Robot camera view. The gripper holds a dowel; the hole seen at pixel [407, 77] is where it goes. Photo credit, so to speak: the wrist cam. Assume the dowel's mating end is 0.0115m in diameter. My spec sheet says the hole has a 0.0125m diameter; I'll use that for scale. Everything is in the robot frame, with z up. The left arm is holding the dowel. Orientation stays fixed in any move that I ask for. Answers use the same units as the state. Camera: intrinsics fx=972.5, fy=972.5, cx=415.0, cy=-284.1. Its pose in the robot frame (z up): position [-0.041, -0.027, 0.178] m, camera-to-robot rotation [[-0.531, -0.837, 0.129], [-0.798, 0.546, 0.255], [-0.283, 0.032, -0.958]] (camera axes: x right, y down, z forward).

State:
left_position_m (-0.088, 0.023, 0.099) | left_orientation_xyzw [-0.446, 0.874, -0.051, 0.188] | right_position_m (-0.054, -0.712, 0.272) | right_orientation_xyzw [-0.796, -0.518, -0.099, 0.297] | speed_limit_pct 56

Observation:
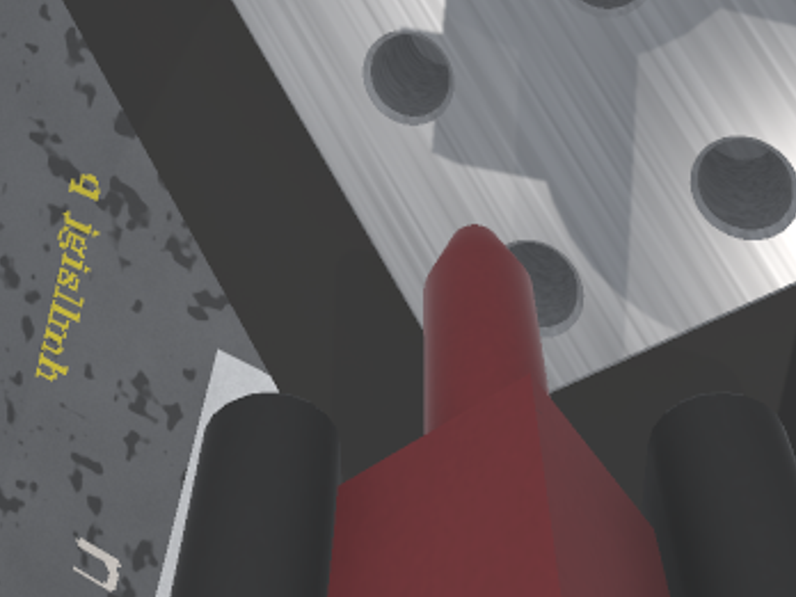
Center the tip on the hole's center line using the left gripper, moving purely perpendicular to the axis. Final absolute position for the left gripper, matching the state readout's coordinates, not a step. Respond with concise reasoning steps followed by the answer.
Now at (-0.088, 0.023, 0.099)
Move by (0.013, 0.013, 0.000)
x: -0.088 + 0.013 = -0.075
y: 0.023 + 0.013 = 0.036
z: 0.099 + 0.000 = 0.099
=> (-0.075, 0.036, 0.099)

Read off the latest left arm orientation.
[-0.446, 0.874, -0.051, 0.188]

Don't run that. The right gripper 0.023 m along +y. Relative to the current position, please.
(0.000, 0.023, 0.000)
